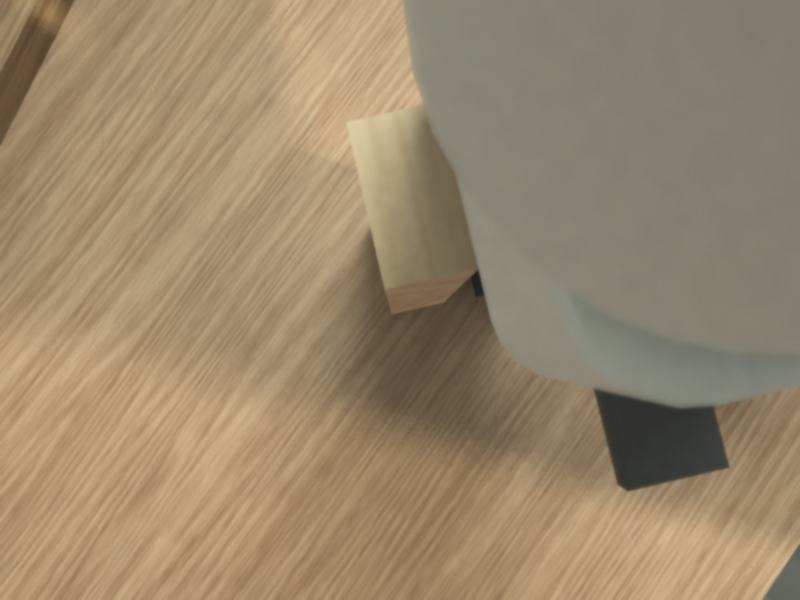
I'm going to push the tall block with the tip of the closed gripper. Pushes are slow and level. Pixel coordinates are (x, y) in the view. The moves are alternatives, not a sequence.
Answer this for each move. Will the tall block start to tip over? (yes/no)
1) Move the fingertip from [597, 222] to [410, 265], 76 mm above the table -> yes
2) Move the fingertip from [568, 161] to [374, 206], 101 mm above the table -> yes
